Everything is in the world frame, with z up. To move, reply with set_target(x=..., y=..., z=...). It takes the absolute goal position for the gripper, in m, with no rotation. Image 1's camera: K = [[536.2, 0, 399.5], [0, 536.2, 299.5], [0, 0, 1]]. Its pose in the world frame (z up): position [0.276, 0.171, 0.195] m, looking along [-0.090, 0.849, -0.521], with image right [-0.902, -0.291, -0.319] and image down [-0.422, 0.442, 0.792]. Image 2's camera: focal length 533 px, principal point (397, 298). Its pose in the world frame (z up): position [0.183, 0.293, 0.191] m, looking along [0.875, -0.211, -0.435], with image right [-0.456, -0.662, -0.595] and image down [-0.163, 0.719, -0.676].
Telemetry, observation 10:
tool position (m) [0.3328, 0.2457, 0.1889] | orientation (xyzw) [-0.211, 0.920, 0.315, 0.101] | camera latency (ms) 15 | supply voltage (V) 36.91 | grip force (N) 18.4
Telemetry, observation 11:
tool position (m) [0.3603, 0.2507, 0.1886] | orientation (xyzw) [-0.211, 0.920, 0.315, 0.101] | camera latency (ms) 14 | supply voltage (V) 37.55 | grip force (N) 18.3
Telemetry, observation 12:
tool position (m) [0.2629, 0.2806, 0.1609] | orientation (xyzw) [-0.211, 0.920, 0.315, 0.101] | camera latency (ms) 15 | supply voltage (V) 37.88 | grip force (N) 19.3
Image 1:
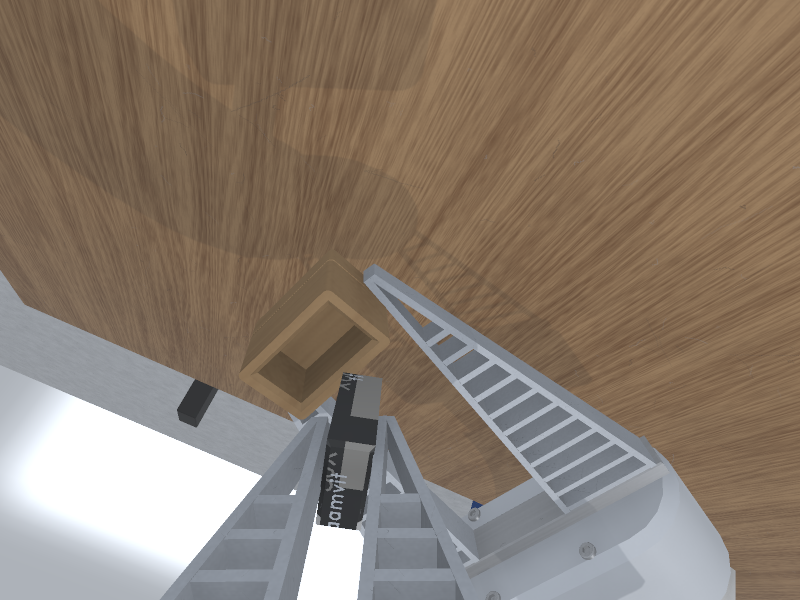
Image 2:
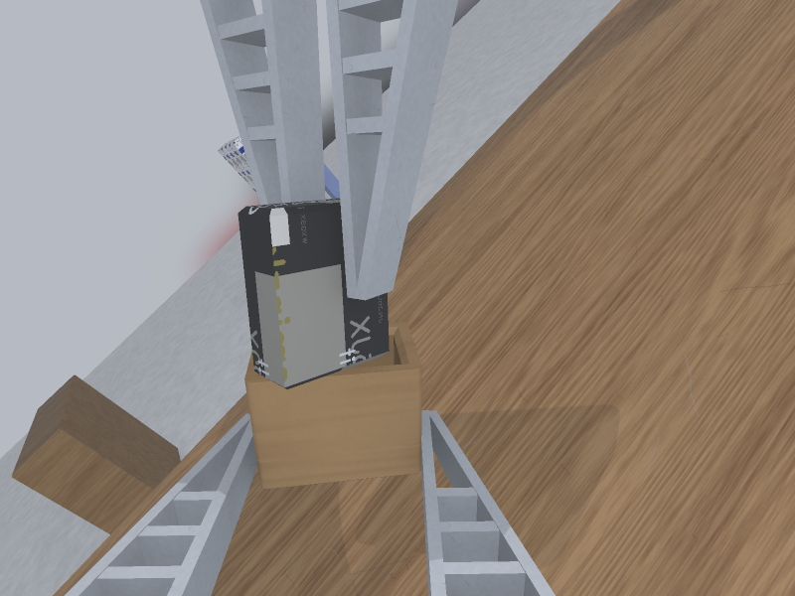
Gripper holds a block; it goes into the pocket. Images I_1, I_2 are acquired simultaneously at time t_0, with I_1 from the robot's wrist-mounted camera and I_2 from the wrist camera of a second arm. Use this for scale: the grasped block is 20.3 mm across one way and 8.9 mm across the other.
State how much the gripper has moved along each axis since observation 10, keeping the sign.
[-0.0699, 0.0349, -0.0280]

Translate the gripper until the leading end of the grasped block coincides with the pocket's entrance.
set_target(x=0.2770, y=0.2767, z=0.1551)

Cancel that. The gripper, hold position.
set_target(x=0.2629, y=0.2806, z=0.1609)
